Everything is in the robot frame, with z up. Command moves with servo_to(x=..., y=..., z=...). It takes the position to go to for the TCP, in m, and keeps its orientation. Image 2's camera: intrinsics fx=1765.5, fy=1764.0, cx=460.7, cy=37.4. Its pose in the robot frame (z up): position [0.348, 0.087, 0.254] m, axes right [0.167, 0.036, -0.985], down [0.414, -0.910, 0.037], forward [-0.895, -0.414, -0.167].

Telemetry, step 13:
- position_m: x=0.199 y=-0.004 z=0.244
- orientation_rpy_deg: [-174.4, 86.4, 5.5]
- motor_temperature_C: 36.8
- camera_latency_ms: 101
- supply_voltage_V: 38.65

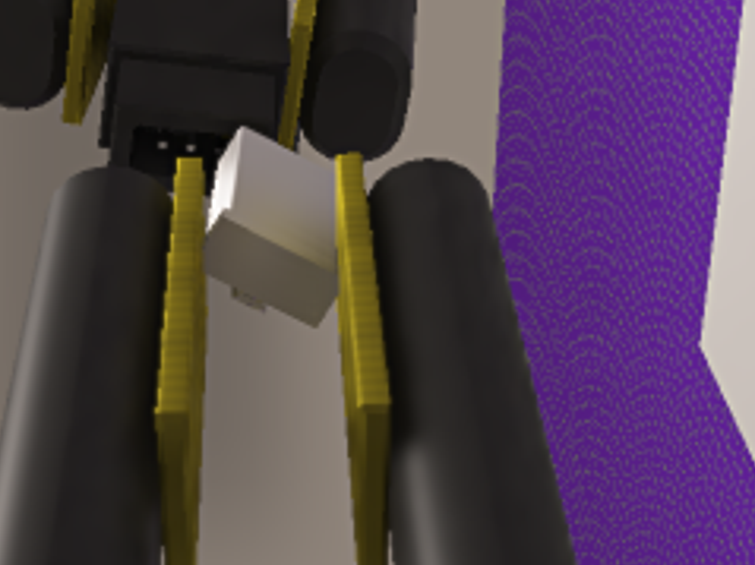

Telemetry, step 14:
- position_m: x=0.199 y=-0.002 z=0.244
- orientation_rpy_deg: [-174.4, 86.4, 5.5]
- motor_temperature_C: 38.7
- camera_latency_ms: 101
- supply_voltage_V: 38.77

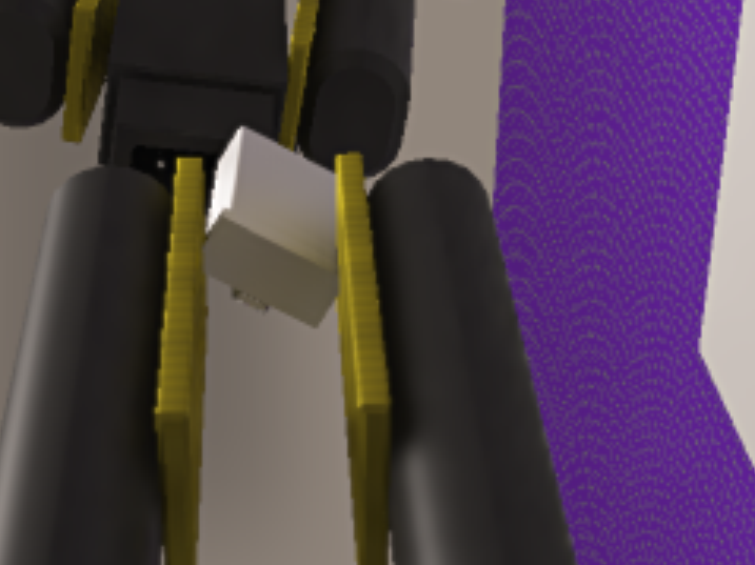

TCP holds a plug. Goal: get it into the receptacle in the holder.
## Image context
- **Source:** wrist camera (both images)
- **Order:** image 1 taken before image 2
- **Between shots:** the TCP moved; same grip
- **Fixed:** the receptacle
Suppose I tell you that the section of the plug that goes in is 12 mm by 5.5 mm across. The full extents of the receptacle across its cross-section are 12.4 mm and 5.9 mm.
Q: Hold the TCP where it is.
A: servo_to(x=0.199, y=-0.002, z=0.244)
